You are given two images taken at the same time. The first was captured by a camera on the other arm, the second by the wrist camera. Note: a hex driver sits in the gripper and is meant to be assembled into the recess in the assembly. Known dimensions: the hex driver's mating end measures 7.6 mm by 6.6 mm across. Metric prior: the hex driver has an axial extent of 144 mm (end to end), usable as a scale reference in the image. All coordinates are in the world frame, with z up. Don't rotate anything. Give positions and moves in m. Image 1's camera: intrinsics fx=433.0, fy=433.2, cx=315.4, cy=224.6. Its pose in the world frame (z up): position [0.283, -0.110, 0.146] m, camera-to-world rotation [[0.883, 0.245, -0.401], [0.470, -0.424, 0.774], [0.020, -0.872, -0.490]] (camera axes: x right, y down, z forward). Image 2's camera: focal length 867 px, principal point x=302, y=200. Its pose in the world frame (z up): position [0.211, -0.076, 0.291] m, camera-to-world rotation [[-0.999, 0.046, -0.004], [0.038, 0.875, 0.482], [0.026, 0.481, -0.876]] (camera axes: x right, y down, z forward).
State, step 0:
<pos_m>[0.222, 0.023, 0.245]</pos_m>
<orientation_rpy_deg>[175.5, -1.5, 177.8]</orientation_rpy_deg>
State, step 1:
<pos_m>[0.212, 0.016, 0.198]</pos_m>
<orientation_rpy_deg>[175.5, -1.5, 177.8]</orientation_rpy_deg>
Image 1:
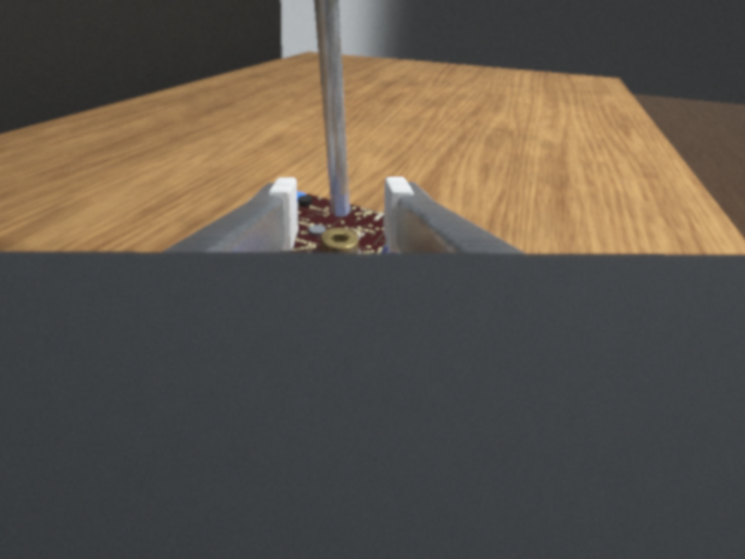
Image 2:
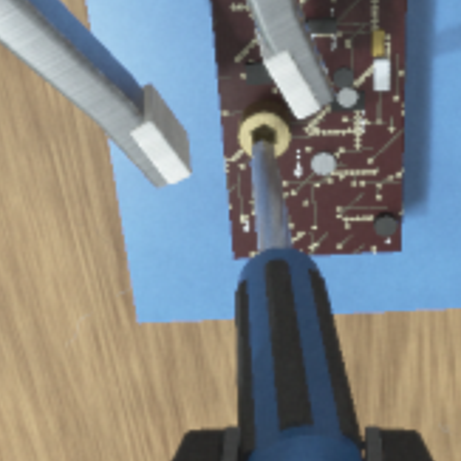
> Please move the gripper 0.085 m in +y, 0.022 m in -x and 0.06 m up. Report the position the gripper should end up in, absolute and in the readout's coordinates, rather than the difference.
[0.190, 0.101, 0.258]
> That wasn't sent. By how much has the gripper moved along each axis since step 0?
[-0.010, -0.007, -0.047]
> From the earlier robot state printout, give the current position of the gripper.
[0.212, 0.016, 0.198]
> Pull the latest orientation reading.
[175.5, -1.5, 177.8]
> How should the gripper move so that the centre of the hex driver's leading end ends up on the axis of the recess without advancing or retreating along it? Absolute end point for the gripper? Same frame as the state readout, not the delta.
[0.212, 0.017, 0.198]
